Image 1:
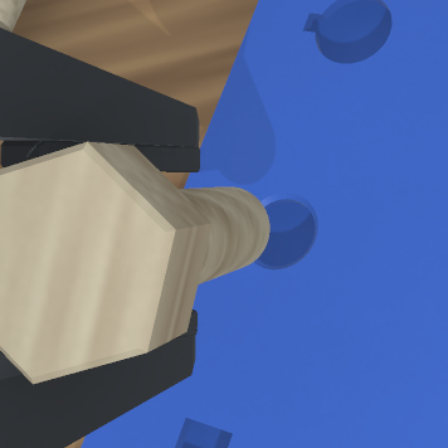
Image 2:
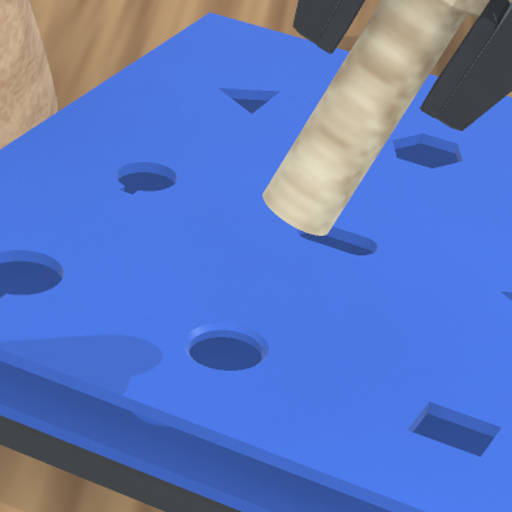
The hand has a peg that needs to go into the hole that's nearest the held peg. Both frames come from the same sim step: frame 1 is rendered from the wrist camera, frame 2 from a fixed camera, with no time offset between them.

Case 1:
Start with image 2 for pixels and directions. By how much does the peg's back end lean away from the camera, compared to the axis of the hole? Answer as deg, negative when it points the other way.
7

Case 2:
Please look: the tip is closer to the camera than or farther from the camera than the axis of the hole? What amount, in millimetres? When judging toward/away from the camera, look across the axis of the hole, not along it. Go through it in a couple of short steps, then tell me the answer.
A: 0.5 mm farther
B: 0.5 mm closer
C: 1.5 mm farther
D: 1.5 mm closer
Image 2: tip at [295, 212], hole at [226, 346]
Image 1: tip at [229, 228], hole at [279, 230]
Let g be the gap along the axis, d the offset away from image 2's camera, and s the offset to the right in image 2
s ≈ 7.3 mm
In image 2 it looks 17.7 mm out along the axis: 0.83 g + 0.56 d - 0.01 s = 17.7
In image 1 it looks 4.6 mm out along the axis: 0.5 g - 0.57 d - 0.65 s = 4.6
Solving: g = 20.4 mm, d = 1.5 mm
Answer: C

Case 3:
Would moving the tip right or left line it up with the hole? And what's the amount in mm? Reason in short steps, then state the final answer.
Tip at [295, 212], hole at [226, 346]
Gap along the axis ≈ 20.4 mm
Pushed straight in, it lands at [281, 345]
Its miss has a component of 55.1 px right
Scale that way ≈ 7.52 px/mm
Offset = 55.1 / 7.52 = 7.3 mm
Answer: 7.3 mm left

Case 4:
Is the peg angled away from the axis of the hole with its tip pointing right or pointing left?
left

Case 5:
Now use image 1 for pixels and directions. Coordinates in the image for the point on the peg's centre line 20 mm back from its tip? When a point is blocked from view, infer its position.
[171, 240]

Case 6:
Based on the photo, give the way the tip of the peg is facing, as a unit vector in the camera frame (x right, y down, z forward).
[0.14, -0.02, 0.99]

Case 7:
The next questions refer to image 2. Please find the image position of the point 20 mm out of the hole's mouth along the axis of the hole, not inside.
[237, 215]

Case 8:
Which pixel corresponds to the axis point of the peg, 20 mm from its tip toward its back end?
[376, 82]

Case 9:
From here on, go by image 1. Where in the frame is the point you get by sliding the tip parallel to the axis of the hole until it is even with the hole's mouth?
[293, 278]
